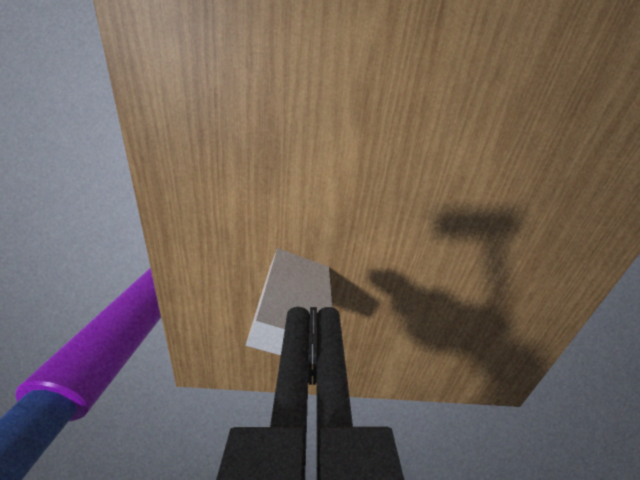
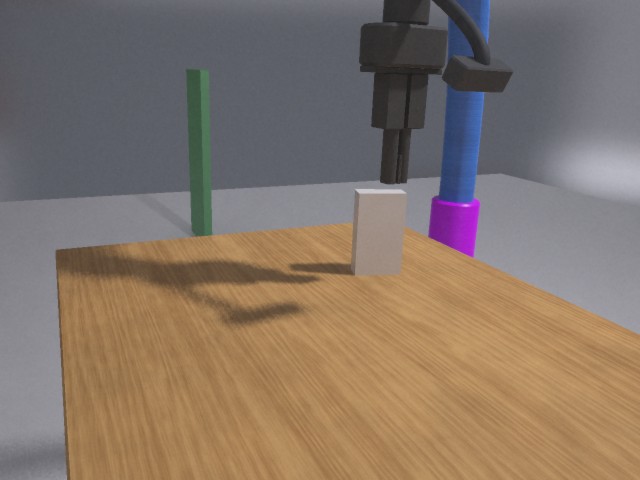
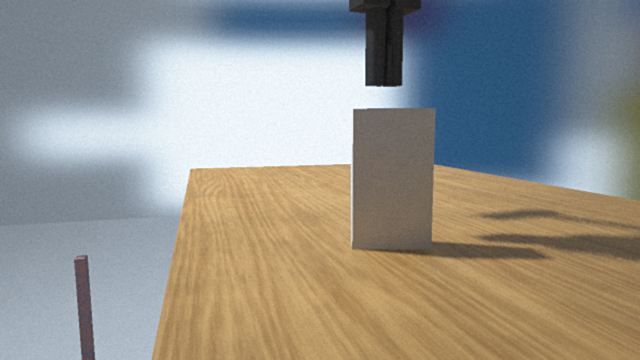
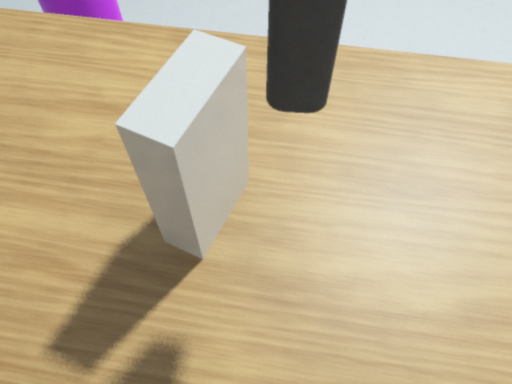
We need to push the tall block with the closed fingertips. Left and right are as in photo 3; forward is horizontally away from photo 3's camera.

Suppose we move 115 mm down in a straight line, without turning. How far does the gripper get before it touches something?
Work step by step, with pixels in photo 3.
Path of the gripper's tip: [383, 85] to [381, 219]
Height above the table: 125 mm to 10 mm
Nothing is in the way.
Answer: All the way
